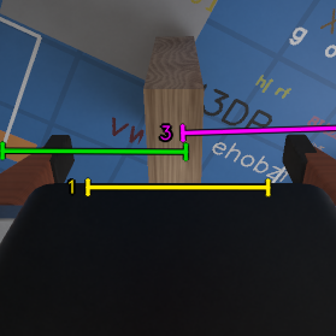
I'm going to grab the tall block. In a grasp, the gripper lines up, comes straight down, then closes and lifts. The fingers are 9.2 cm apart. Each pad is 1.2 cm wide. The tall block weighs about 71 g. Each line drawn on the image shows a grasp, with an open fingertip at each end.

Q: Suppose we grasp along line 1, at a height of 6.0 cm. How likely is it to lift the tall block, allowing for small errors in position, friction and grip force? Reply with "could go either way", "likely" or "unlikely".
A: likely
